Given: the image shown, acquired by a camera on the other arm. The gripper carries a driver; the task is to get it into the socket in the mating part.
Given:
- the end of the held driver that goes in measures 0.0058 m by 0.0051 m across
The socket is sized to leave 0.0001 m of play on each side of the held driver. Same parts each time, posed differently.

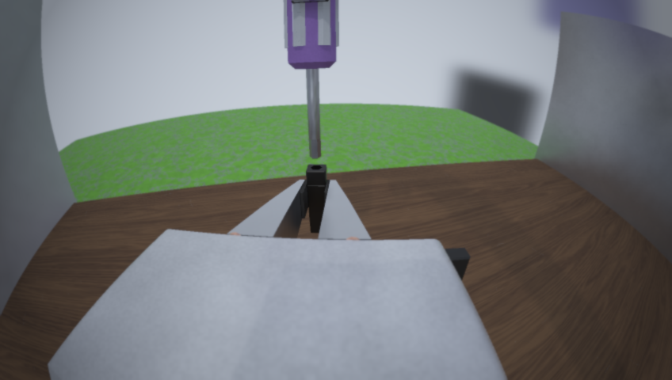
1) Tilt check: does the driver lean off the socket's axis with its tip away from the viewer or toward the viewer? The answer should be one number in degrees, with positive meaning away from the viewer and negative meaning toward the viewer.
0
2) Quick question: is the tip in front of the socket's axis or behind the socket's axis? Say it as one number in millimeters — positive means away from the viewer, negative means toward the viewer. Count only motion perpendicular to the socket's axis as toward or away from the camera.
-2

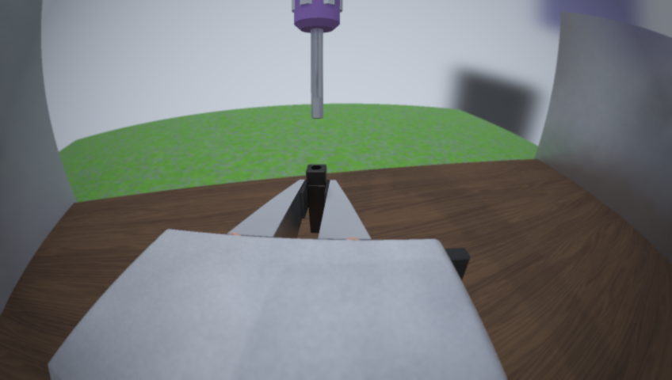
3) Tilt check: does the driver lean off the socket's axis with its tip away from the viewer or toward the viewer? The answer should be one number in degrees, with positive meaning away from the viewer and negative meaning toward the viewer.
-7
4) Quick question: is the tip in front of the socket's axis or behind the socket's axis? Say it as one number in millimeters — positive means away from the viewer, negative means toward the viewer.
0

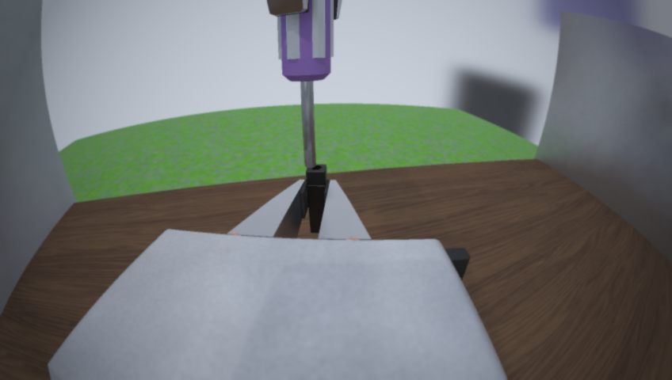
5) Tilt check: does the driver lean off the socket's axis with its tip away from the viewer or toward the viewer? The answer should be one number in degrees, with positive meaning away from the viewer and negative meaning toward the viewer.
+2
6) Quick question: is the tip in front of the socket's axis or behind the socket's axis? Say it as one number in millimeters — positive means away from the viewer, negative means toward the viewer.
-2

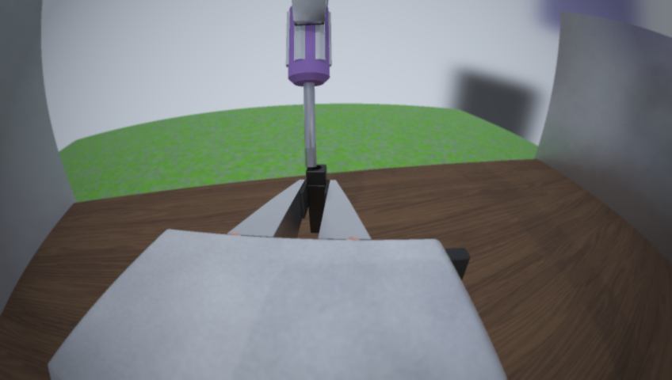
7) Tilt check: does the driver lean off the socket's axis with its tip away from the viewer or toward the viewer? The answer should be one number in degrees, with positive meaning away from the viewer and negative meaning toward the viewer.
-19
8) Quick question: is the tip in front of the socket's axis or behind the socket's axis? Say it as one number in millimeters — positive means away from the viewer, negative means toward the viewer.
-1

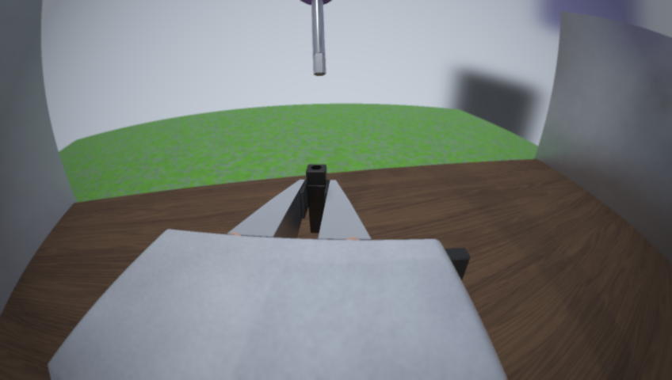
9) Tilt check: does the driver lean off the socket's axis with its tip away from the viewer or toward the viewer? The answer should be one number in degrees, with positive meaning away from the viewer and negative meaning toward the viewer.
-21
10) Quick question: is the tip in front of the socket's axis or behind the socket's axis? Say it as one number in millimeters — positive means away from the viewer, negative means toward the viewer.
0

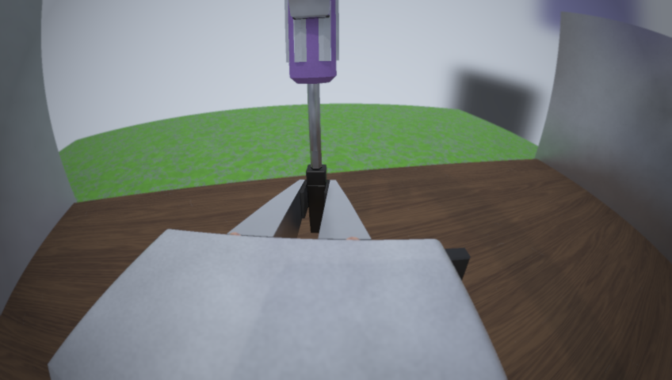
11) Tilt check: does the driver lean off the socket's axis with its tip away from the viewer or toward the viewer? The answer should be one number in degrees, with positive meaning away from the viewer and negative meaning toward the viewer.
0
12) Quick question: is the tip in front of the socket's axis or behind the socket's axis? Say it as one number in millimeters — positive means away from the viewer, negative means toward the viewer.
0

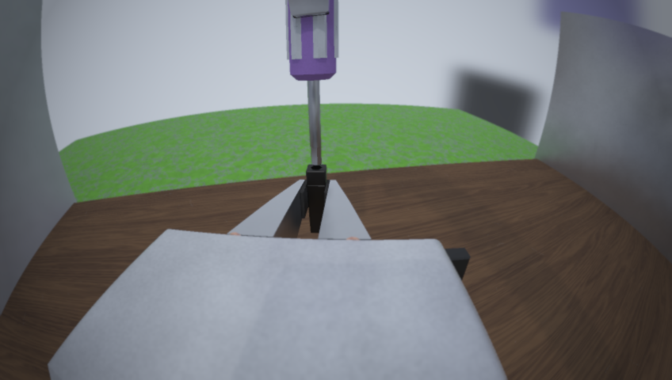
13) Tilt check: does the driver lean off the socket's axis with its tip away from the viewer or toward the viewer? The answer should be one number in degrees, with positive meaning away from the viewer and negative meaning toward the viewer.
0
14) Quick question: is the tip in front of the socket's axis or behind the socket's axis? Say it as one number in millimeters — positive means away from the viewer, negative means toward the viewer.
+2
